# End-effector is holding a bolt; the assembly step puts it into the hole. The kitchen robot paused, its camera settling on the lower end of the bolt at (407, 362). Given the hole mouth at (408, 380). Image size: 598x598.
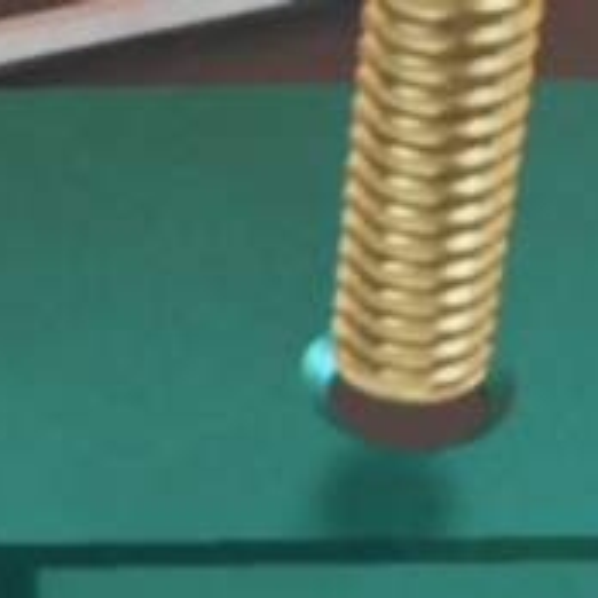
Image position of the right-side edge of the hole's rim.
(489, 390)
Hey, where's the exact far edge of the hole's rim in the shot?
(416, 329)
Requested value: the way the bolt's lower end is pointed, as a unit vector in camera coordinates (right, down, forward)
[0.01, 0.71, 0.70]
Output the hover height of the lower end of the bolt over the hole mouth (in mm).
7 mm
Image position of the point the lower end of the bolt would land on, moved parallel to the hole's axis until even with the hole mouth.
(397, 432)
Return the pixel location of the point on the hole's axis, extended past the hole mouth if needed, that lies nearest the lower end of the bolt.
(419, 311)
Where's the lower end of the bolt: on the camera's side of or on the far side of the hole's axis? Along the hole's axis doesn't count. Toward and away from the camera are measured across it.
camera's side
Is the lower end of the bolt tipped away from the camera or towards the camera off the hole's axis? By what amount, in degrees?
towards, 6 deg
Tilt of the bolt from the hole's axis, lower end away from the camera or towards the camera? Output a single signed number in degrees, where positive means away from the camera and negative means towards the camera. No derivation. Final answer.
-6
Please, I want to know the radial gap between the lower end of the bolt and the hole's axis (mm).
6 mm
